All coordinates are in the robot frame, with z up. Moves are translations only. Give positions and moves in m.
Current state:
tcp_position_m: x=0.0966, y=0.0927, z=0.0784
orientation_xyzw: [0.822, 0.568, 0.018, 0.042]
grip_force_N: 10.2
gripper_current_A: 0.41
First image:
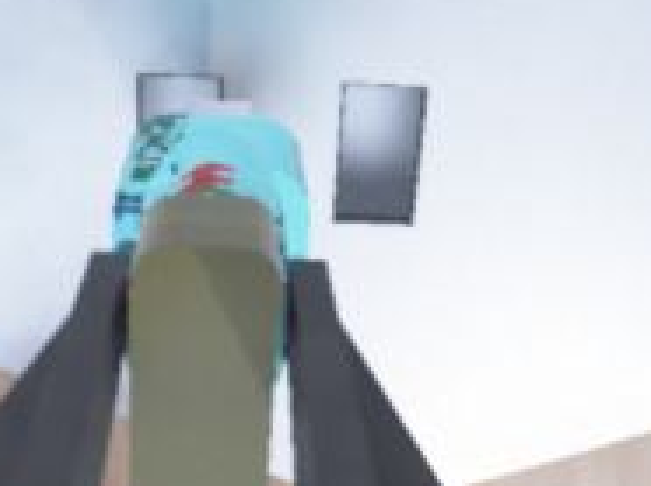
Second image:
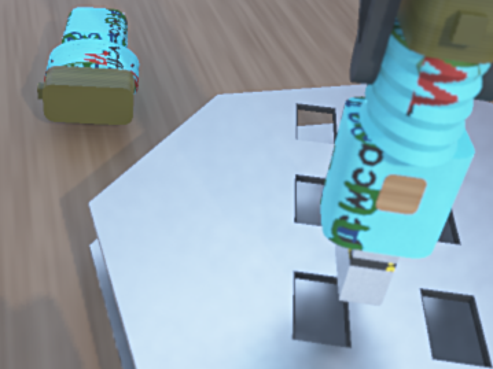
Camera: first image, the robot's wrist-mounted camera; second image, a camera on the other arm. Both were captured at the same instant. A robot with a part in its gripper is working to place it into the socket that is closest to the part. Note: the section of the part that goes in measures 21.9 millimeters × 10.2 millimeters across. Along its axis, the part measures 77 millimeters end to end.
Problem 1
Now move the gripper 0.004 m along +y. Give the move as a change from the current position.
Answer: x=0.0000, y=0.0040, z=0.0000
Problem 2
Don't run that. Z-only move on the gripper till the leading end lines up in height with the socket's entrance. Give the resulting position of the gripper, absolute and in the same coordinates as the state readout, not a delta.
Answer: x=0.0966, y=0.0927, z=0.0681
